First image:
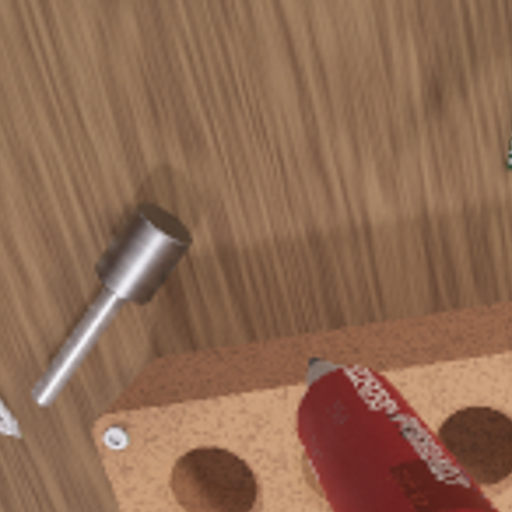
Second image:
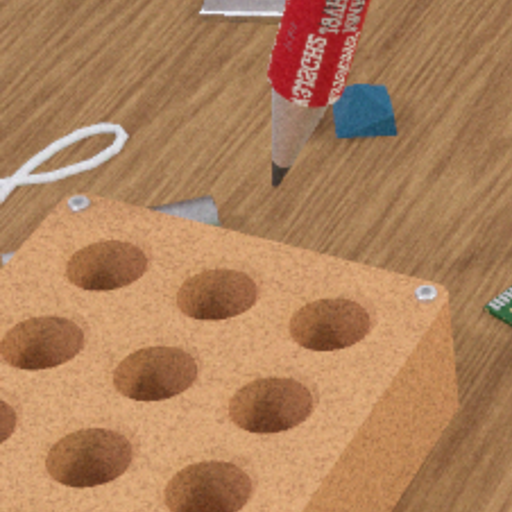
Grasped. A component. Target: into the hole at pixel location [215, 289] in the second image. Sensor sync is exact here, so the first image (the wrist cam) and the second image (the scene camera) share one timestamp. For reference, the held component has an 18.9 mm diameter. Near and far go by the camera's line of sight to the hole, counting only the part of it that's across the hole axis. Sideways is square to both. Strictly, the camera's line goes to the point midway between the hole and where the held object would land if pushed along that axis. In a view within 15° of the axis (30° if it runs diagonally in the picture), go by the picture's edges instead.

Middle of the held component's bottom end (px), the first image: (313, 361)
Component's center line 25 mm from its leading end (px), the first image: (336, 397)
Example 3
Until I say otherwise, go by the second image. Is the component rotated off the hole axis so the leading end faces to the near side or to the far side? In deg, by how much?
Far side, 11°
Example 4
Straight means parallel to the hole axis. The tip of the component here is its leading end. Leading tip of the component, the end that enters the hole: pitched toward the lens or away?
Away
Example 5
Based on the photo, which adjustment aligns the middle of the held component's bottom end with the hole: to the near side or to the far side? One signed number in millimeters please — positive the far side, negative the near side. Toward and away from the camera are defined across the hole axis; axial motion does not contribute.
-23.9
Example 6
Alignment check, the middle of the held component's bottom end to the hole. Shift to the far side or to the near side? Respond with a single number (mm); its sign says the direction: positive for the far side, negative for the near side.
-23.9
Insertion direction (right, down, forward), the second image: [-0.03, 0.70, 0.71]
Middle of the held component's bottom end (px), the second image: (275, 184)
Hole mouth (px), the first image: (343, 470)
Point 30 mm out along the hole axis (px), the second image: (199, 195)
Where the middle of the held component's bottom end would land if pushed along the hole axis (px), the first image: (322, 343)
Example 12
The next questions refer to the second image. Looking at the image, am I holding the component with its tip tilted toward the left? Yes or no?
Yes
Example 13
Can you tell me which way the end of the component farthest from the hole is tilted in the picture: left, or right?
Right
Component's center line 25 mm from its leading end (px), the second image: (294, 116)
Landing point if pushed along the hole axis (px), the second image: (280, 219)
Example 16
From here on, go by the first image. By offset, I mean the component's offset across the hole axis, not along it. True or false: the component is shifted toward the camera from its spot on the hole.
True
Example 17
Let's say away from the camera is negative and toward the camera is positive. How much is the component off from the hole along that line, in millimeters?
+26.8 mm
